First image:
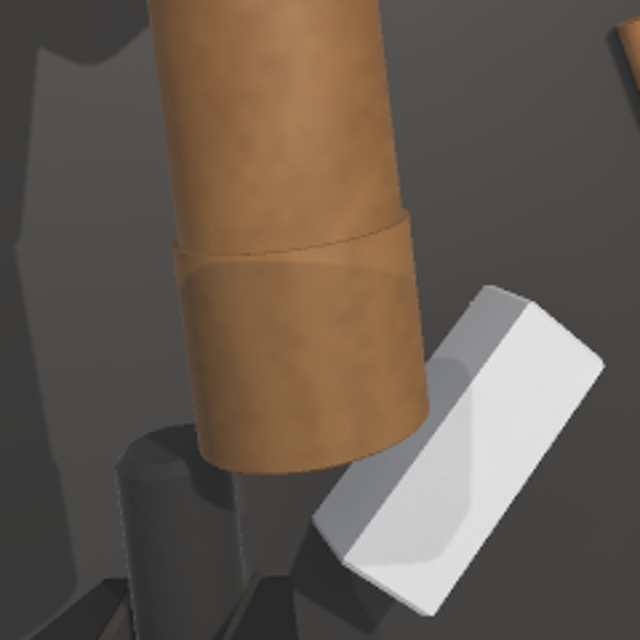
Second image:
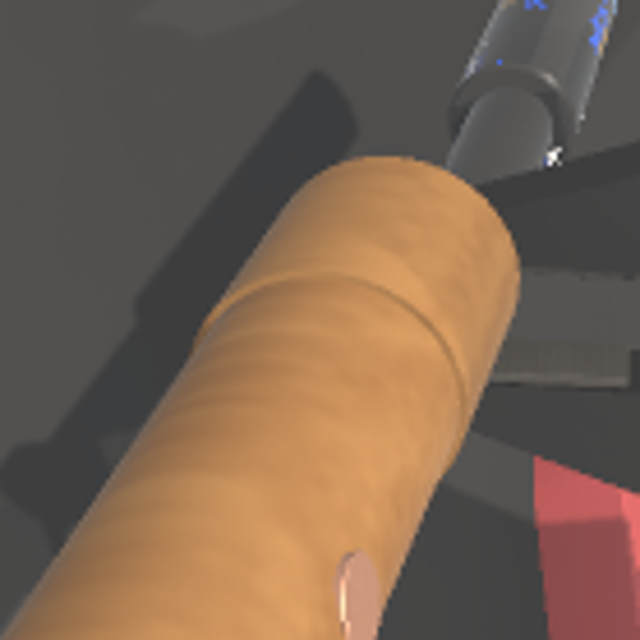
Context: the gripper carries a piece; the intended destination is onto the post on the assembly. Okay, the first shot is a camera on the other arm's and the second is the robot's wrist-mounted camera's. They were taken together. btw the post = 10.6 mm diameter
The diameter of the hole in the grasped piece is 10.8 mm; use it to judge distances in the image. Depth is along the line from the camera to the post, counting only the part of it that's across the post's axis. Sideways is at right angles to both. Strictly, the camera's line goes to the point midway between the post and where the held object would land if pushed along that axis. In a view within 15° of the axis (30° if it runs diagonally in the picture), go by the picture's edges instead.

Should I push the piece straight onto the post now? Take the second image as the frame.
Not yet. Tilt the piece's back end 3° toward the viewer, pivoting on its leading end. Shift the piece 5.0 mm to the right and 13.1 mm away from the viewer. Then guide it straight on.
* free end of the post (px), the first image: (172, 443)
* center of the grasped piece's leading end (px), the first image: (317, 426)
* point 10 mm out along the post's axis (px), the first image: (161, 345)
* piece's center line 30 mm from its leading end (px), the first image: (280, 121)
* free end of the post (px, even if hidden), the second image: (399, 407)
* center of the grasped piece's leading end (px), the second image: (395, 269)
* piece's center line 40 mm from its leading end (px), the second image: (235, 566)
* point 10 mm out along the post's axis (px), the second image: (373, 470)
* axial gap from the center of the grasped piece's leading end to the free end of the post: 0.9 mm
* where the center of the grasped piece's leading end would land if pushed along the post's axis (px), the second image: (398, 264)
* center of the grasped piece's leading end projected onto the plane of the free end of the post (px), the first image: (318, 435)
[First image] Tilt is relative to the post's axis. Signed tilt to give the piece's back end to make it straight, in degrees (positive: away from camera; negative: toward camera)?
-4°
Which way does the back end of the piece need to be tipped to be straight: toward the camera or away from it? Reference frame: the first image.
The back end needs to be tipped toward the camera.
